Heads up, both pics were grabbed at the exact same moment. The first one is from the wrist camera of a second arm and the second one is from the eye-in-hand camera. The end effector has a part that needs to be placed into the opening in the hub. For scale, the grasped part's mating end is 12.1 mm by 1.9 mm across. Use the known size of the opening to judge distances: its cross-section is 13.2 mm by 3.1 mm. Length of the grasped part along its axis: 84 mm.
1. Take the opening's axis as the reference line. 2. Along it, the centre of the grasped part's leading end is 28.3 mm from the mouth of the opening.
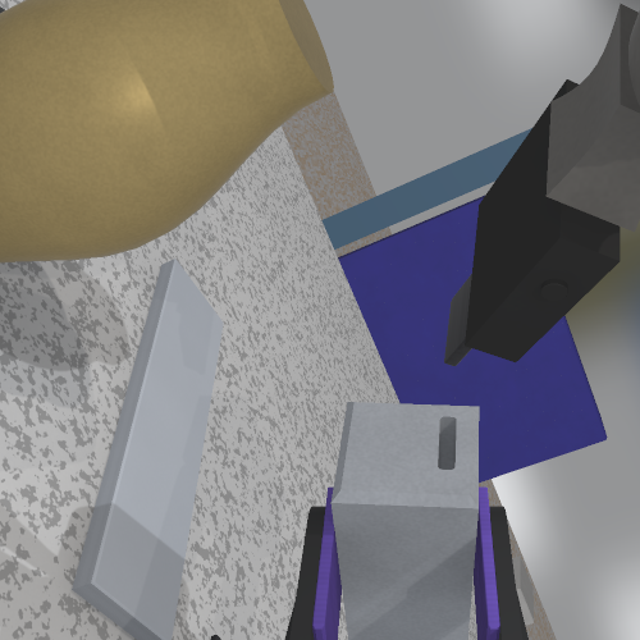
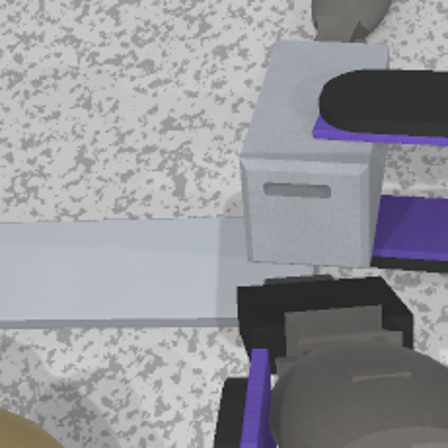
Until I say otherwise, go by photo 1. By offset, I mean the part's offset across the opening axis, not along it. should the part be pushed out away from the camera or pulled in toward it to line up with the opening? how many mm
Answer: pushed out away from the camera, 4 mm
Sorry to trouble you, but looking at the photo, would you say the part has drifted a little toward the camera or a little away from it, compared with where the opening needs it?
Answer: toward
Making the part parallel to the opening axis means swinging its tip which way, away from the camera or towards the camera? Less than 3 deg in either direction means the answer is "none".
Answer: Towards
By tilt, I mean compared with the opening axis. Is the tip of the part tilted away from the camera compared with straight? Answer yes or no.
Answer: yes
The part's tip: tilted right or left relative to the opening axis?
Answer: Left
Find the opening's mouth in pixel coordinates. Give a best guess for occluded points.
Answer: (447, 442)
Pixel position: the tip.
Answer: (452, 333)
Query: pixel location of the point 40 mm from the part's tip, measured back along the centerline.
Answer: (602, 153)
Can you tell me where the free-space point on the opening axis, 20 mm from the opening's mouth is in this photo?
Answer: (450, 357)
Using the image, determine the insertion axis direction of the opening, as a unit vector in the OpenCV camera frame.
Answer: [0.00, 0.68, 0.74]
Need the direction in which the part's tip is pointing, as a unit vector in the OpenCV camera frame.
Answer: [-0.38, 0.37, 0.85]
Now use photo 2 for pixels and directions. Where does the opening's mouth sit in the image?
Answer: (297, 190)
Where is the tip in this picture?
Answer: (297, 281)
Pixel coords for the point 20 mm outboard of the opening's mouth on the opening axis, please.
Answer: (282, 252)
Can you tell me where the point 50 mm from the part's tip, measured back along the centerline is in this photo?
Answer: (349, 371)
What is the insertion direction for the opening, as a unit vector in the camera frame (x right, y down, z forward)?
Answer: [0.09, -0.65, 0.75]
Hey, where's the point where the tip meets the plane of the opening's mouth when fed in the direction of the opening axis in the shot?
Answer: (317, 190)
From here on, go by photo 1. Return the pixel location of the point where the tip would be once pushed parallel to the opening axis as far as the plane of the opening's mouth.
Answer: (448, 458)
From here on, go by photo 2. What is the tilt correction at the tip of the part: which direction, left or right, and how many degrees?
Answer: Right, 11°
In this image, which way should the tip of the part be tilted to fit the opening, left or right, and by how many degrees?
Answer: Right, 11 degrees
